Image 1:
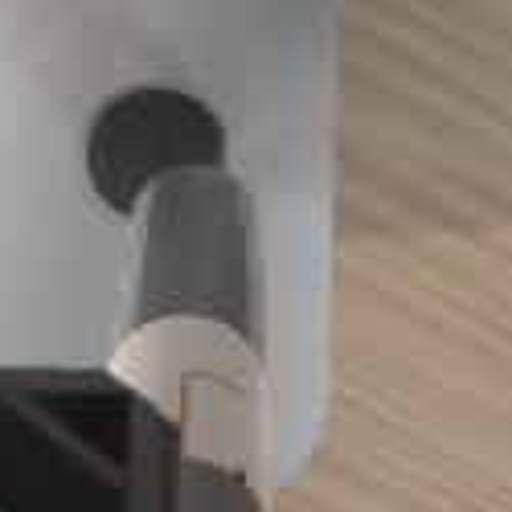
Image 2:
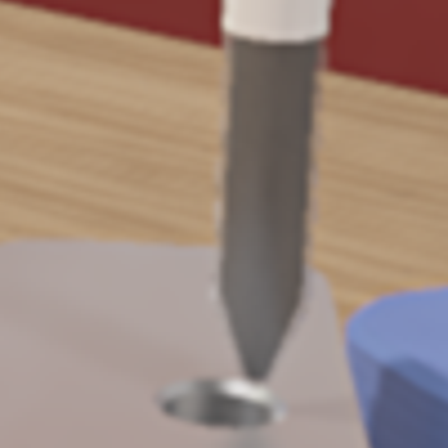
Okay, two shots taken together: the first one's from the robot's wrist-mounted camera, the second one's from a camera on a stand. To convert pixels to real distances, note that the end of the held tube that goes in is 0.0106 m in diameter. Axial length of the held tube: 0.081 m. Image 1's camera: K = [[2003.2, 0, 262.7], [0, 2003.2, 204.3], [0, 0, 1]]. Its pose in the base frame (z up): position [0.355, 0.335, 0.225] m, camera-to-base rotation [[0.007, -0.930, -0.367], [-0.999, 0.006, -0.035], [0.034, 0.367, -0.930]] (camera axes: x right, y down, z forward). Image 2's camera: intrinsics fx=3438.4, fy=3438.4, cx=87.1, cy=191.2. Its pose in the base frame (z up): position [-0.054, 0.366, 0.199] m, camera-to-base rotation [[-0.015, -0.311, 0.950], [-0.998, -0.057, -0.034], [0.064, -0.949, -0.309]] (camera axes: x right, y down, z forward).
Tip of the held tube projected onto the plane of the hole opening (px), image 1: (199, 174)
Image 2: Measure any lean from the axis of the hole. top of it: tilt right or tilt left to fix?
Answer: right
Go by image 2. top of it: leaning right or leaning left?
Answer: left
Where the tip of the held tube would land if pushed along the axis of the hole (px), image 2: (253, 409)
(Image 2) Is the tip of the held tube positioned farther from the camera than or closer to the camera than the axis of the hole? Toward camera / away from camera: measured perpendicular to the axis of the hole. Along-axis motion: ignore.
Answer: Closer
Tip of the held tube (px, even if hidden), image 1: (199, 186)
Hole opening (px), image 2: (220, 403)
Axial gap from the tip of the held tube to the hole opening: 2.9 mm
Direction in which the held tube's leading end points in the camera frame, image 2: [-0.04, 0.96, 0.29]
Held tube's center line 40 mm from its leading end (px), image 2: (275, 26)
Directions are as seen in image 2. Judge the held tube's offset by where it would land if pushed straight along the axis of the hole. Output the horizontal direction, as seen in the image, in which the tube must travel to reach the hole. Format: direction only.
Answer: left
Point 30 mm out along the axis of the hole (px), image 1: (151, 305)
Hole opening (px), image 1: (157, 161)
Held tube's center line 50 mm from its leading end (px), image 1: (181, 460)
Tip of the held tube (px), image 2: (255, 384)
